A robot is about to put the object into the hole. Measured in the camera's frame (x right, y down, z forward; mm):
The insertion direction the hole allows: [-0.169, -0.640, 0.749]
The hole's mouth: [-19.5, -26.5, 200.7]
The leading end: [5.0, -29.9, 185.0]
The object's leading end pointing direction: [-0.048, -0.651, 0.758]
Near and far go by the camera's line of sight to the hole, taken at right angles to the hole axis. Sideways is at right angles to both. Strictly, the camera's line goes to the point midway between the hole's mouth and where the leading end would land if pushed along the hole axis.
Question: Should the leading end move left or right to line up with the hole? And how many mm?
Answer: Left, 24.6 mm
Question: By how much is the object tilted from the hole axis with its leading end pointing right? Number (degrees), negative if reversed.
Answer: 6.9
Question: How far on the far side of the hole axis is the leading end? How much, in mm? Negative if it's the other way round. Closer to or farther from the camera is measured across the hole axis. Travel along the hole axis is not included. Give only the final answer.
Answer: -8.1
